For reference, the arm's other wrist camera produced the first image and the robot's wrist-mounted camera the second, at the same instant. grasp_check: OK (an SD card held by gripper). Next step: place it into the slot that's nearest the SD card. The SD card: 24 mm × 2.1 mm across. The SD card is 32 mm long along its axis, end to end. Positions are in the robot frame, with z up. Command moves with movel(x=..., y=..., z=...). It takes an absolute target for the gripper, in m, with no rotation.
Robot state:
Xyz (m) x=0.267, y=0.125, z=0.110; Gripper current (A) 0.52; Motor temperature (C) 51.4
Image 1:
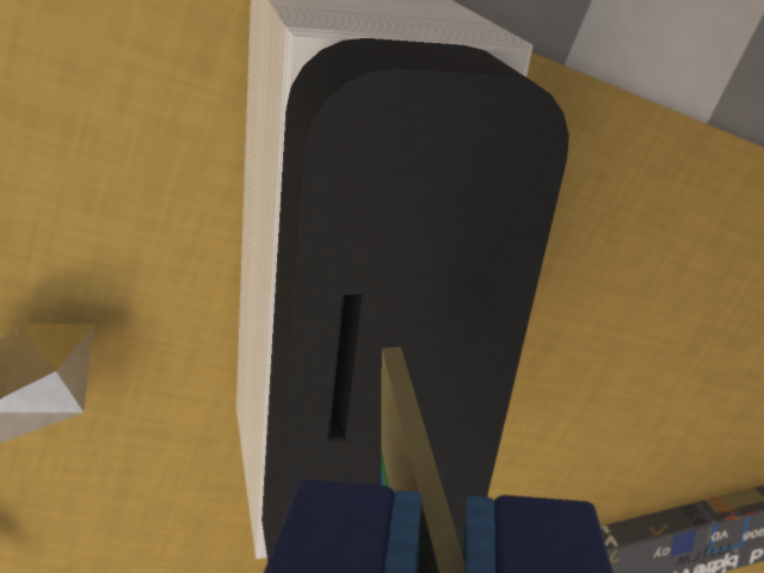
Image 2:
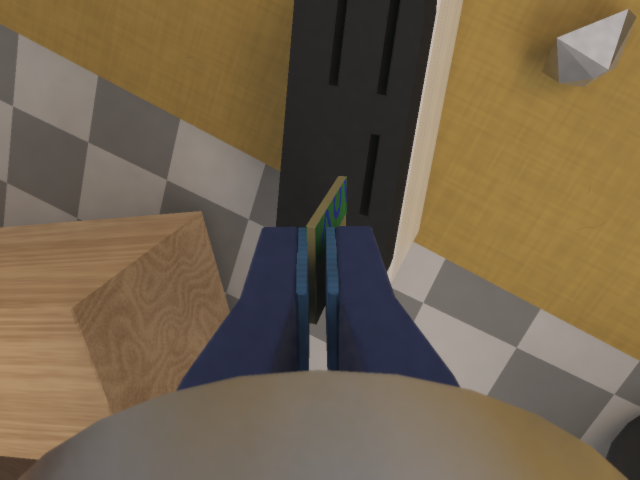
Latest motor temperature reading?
51.4 C
